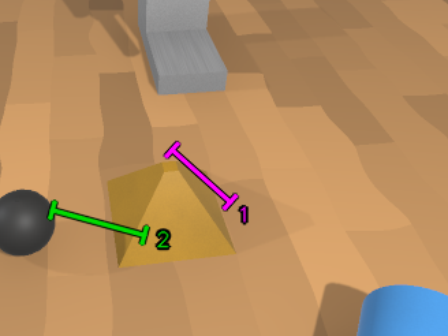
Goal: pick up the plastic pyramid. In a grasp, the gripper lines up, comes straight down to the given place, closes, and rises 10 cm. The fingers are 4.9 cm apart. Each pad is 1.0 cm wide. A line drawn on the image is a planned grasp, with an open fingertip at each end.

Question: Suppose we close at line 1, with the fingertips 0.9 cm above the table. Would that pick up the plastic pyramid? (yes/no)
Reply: no
